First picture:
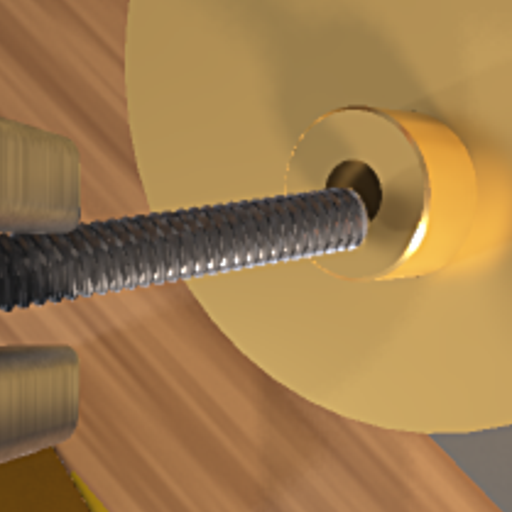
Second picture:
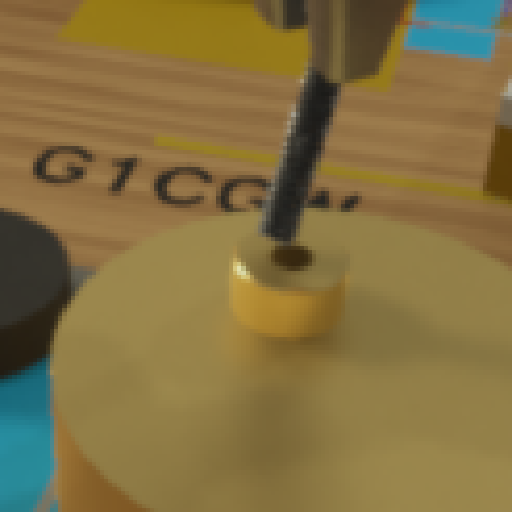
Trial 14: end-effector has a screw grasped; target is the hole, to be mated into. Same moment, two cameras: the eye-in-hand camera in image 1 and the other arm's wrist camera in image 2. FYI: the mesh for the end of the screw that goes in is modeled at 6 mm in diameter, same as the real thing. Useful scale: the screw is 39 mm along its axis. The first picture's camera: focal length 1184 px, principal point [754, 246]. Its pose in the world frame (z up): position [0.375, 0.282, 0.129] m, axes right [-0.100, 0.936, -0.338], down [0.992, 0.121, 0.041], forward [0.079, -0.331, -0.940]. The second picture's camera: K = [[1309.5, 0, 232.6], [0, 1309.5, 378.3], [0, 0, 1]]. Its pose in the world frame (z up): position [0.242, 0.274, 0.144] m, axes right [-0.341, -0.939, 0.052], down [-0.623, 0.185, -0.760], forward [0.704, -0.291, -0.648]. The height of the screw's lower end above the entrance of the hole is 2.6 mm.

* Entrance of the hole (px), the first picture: [353, 194]
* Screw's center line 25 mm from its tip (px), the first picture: [68, 262]

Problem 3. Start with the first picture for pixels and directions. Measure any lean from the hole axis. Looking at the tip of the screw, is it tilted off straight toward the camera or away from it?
Toward
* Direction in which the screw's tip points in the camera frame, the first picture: [0.61, -0.16, 0.78]
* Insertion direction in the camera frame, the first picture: [0.34, -0.04, 0.94]

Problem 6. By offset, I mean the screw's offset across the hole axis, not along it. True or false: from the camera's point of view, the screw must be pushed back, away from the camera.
True

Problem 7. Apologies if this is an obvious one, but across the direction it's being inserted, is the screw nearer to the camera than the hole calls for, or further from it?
nearer

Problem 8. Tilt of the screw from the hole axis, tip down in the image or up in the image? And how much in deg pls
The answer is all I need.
Up, 7°

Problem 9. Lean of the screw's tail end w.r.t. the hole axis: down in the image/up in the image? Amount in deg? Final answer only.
Down, 7°
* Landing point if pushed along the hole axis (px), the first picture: [368, 216]
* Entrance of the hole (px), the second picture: [292, 256]
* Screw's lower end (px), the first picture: [351, 217]
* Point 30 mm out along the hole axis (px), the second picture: [310, 66]
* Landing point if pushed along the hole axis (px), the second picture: [274, 251]
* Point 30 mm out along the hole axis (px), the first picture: [80, 193]
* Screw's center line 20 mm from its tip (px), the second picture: [316, 103]
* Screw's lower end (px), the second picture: [275, 236]
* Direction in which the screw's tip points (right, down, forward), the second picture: [-0.27, 0.87, 0.41]
